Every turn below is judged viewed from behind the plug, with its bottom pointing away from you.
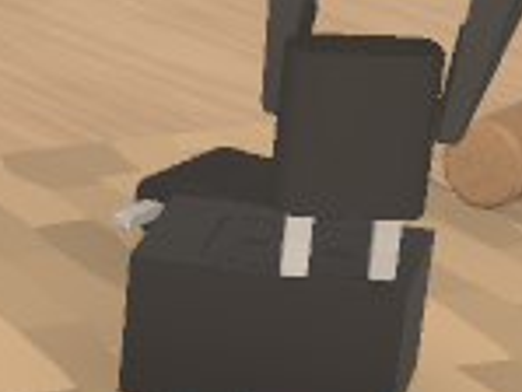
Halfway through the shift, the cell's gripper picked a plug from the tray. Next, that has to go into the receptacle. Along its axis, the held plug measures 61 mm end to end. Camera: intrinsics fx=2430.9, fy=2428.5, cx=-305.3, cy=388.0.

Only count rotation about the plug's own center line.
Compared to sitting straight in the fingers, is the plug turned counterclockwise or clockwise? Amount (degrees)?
Counterclockwise, 25.6 degrees
